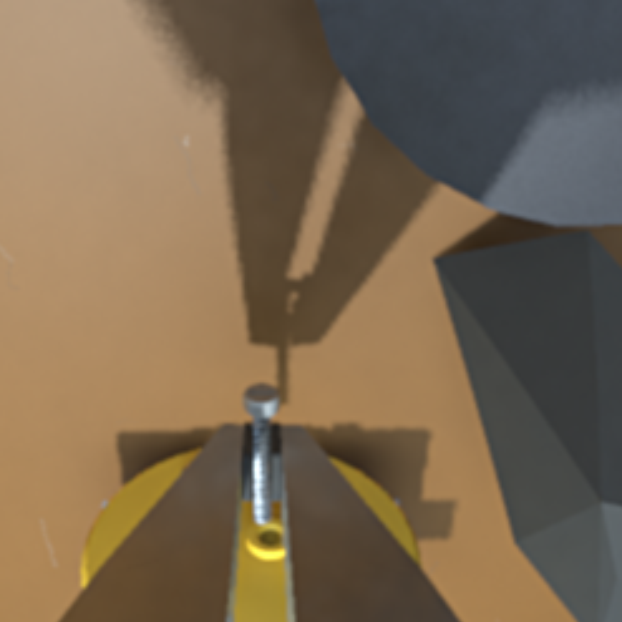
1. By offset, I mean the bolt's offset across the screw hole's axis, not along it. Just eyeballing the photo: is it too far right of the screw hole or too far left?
It's too far left.

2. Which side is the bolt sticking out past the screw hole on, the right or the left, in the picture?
left

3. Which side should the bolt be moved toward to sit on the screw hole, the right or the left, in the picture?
right
